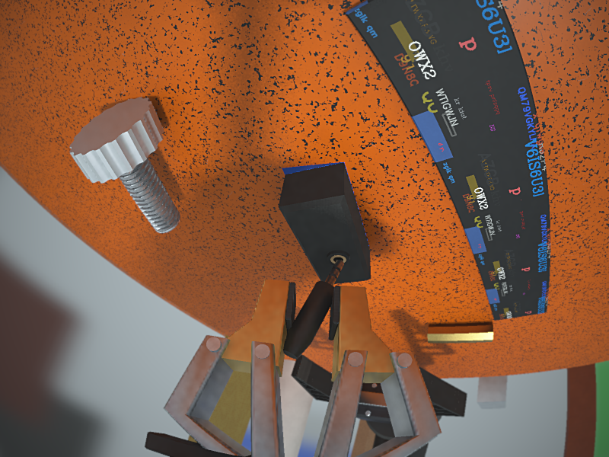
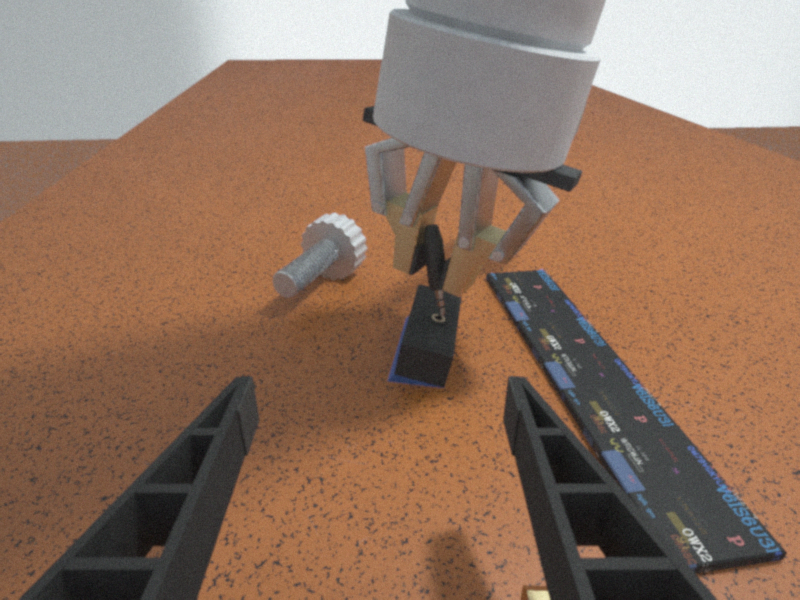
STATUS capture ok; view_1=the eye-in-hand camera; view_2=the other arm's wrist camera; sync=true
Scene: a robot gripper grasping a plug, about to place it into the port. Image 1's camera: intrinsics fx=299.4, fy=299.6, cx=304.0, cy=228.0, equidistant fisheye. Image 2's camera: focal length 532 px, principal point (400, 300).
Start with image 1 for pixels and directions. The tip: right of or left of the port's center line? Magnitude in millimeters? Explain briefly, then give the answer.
Tip at (340, 261), port at (338, 259)
Gap along the axis ≈ 1.5 mm
Pushed straight in, it lands at (340, 258)
Its miss has a component of 2.3 px right
Scale that way ≈ 2.47 px/mm
Offset = 2.3 / 2.47 = 0.9 mm
=> 0.9 mm right
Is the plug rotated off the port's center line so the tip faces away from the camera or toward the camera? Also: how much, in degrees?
4 deg away
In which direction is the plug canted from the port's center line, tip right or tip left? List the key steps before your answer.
Tip at (340, 261)
30 mm back along its center line: (307, 323)
If it were straight, that would be at (338, 332)
The difference has a component of 31.3 px left
At about 2.87 px/mm, that's 31.3 / 2.87 = 10.9 mm
Its rear end leans asin(10.9 / 30) = 21° that way, so its tip points right
=> Right
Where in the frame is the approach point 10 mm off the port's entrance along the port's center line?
(337, 281)
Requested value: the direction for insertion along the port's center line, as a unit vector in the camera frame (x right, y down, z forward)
[0.09, -0.76, 0.64]
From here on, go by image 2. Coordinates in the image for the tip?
(441, 315)
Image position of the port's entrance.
(438, 317)
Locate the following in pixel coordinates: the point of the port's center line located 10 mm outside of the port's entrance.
(443, 300)
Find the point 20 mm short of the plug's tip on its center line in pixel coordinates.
(437, 275)
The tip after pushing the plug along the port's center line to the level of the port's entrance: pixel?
(440, 317)
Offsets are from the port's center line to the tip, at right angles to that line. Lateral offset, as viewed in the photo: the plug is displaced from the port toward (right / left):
Right
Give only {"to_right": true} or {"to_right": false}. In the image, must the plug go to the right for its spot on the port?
{"to_right": false}
